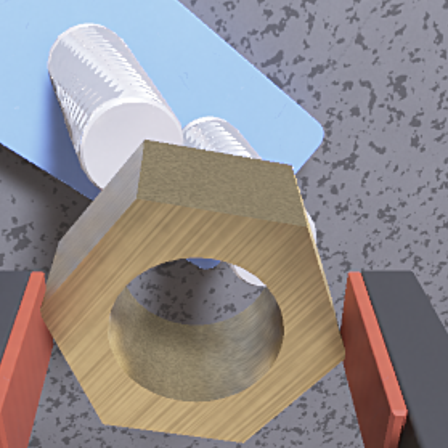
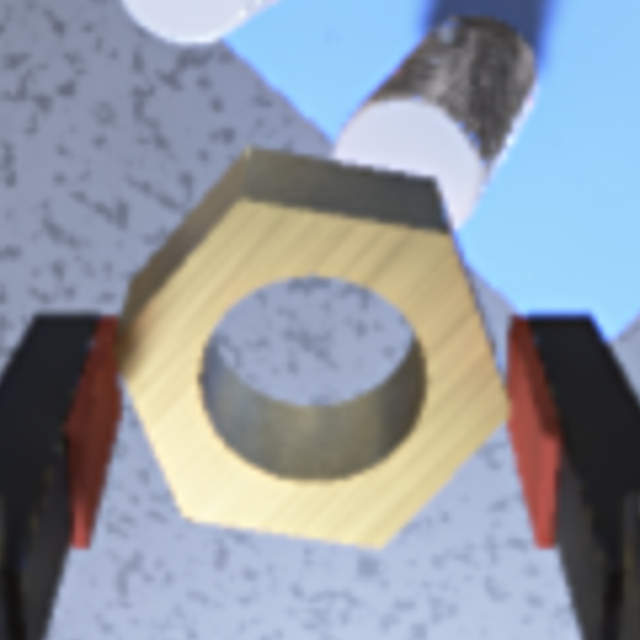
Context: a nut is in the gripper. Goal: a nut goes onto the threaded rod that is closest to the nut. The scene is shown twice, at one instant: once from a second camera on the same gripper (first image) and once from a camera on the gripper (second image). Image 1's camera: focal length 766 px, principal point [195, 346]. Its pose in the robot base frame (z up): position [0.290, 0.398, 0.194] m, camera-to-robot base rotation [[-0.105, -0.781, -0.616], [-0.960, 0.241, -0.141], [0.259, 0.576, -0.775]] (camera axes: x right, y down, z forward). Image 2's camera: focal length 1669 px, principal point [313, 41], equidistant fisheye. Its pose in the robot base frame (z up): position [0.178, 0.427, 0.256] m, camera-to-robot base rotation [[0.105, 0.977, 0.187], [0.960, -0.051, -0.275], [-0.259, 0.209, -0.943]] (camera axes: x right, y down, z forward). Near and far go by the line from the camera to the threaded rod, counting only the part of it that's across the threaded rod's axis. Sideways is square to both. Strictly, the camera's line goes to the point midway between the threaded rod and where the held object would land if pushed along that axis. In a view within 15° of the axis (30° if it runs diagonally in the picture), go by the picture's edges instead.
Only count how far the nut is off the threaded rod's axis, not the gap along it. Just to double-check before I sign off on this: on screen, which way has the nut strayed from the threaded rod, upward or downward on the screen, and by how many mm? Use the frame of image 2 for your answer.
Downward, 2 mm
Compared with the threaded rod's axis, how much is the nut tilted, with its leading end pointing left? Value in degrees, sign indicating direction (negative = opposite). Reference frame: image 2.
+15.0
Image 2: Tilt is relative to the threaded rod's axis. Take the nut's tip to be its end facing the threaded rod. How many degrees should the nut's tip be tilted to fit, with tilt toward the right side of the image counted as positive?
15.0°
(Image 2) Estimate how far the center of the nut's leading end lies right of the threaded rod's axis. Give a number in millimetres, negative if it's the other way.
0
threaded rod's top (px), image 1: [133, 151]
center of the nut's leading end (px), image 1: [195, 262]
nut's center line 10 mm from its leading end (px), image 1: [195, 302]
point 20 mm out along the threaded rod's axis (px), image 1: [157, 198]
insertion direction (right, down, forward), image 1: [-0.26, -0.58, 0.78]
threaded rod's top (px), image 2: [405, 172]
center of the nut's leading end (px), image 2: [313, 311]
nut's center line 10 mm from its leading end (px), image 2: [313, 351]
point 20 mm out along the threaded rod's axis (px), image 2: [368, 222]
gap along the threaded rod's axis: 44 mm
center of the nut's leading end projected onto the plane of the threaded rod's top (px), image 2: [404, 184]
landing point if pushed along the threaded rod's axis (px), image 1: [133, 142]
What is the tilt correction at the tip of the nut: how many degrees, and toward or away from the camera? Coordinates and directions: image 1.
6.5° toward the camera
